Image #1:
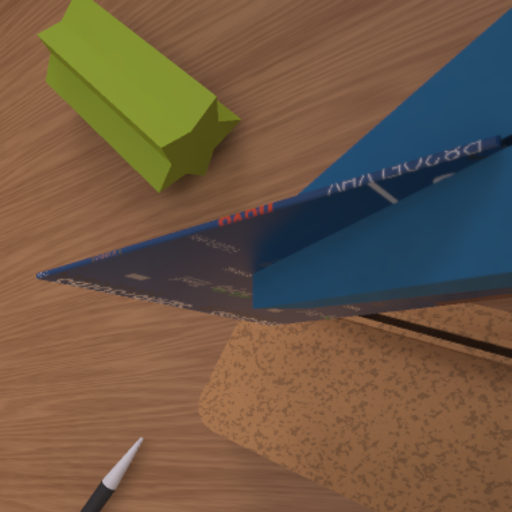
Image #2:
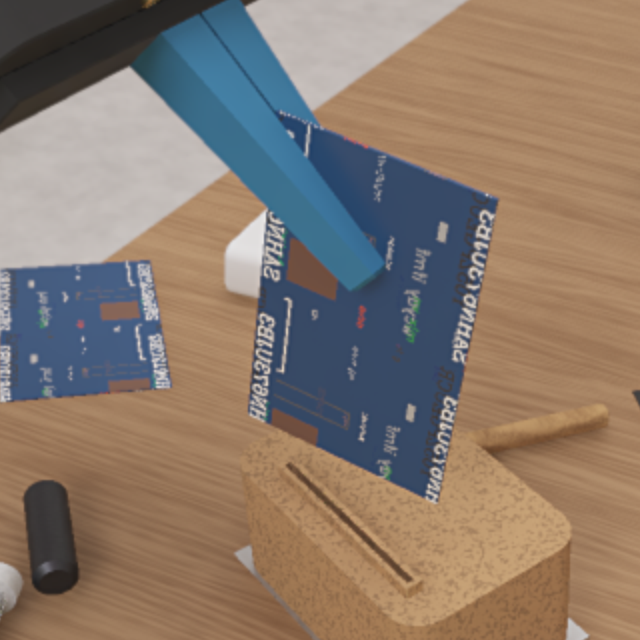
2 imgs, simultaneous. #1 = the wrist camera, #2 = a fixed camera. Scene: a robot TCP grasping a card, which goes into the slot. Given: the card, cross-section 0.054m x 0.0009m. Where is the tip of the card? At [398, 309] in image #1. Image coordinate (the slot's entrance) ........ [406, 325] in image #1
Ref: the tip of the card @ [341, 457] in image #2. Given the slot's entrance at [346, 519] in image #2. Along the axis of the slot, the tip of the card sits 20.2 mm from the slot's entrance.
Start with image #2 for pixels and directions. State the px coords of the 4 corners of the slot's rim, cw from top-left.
[285, 465], [291, 462], [412, 577], [406, 581]
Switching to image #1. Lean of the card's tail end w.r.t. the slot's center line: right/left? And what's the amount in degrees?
left, 9°
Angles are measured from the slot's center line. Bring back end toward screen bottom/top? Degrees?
Toward screen top, 3°
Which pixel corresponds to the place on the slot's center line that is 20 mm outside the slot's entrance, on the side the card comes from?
[398, 309]
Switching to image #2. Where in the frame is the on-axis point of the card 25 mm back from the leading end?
[352, 378]
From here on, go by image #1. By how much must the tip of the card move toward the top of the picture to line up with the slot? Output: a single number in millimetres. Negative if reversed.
0
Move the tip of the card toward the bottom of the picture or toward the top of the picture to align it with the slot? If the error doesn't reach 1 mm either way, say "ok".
ok
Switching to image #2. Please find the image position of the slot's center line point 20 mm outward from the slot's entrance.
[341, 459]
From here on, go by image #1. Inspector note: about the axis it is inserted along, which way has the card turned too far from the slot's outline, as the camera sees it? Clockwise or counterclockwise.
counterclockwise
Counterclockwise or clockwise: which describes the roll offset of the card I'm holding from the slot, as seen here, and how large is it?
Counterclockwise, 25°.
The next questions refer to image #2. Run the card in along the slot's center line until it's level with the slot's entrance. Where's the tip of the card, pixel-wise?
[345, 518]
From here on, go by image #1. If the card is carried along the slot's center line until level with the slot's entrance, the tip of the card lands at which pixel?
[407, 325]
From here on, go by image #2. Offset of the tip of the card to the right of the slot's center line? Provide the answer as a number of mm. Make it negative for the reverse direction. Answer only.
0
